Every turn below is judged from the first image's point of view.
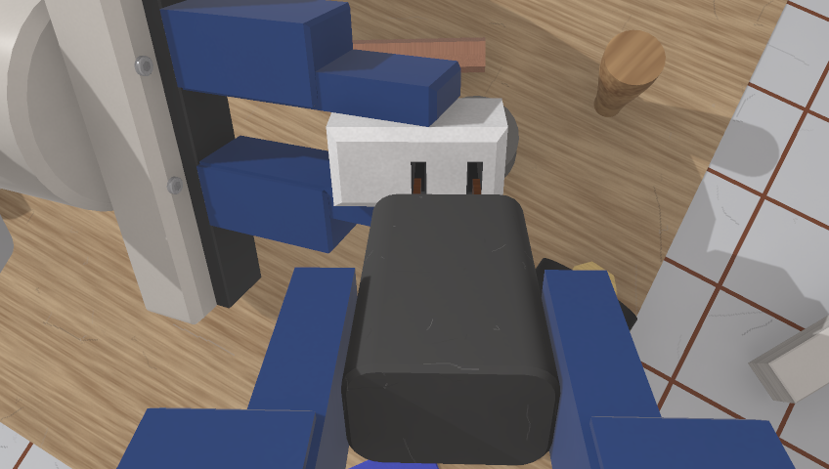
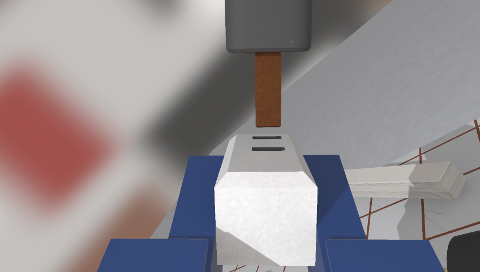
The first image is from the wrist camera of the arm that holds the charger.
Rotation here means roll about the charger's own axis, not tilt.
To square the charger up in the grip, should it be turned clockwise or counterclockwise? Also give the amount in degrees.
0°
